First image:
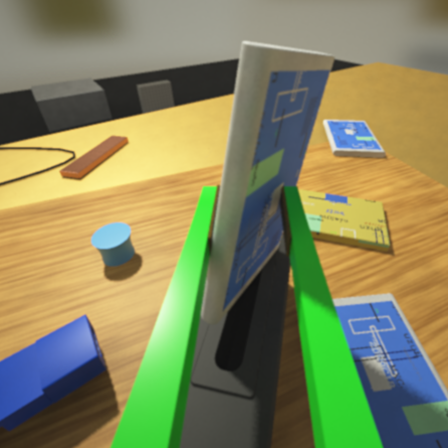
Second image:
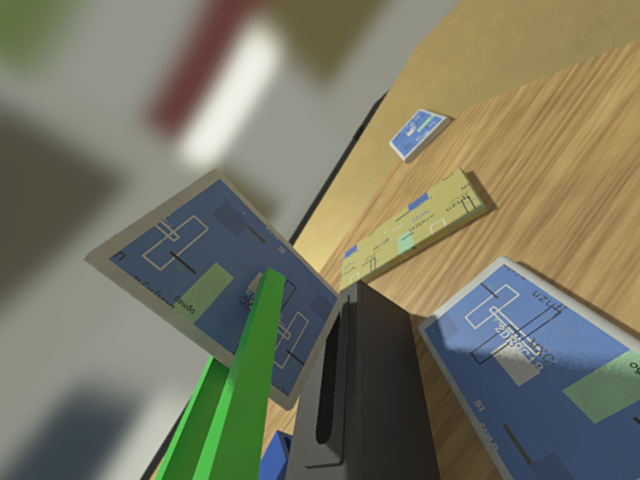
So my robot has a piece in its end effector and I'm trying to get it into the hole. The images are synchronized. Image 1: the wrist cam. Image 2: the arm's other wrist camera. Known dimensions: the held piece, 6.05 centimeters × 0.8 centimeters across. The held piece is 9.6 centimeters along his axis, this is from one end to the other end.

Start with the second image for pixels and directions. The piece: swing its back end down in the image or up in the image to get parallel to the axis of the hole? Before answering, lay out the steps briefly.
Leading end at x=317, y=346
50 mm back along its center line: x=245, y=281
If it were straight, that would be at x=230, y=300
The difference has a component of 23.5 px up in the image
At about 2.35 px/mm, that's 23.5 / 2.35 = 10.0 mm
Its back end leans asin(10.0 / 50) = 12° that way, so its leading end points down in the image
Answer: down
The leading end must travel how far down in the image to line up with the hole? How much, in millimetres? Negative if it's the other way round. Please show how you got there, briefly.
Leading end at x=317, y=346, hole at x=329, y=363
Gap along the axis ≈ 8.2 mm
Pushed straight in, it lands at x=330, y=353
Its miss has a component of 9.8 px up in the image
Scale that way ≈ 2.13 px/mm
Offset = 9.8 / 2.13 = 4.6 mm
Answer: 4.6
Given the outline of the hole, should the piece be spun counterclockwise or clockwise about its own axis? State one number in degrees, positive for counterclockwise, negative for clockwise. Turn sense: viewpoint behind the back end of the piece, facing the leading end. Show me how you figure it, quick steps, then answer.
Across its leading end, its midline runs from x=286, y=410 to x=341, y=299
Matched to the hole, that would run from x=301, y=412 to x=329, y=302
So it's rolled about 19° clockwise
Answer: 19
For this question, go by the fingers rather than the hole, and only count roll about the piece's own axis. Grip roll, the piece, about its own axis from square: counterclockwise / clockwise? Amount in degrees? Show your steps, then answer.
Across its leading end, its midline runs from x=286, y=410 to x=341, y=299
Square in the fingers, that would run from x=311, y=408 to x=322, y=306
So it's rolled about 30° clockwise
Answer: 30° clockwise
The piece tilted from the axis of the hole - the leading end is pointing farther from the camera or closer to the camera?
farther
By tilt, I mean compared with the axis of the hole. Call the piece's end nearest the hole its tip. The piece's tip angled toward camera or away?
away
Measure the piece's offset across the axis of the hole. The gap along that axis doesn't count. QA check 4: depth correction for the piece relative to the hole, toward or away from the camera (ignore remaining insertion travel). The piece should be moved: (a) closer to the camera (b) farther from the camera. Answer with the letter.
a
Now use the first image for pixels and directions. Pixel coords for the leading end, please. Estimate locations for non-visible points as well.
x=246, y=274
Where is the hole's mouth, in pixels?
x=244, y=295
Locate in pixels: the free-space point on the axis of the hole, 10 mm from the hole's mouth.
x=244, y=282
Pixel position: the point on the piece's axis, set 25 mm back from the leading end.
x=256, y=232
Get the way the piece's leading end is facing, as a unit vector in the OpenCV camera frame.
[-0.18, 0.87, 0.46]
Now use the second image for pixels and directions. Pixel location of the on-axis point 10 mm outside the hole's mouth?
x=313, y=355
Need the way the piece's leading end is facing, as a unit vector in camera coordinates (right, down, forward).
[0.65, 0.71, 0.28]
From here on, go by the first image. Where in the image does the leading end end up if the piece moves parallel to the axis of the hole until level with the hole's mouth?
x=246, y=285
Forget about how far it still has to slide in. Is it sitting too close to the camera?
No
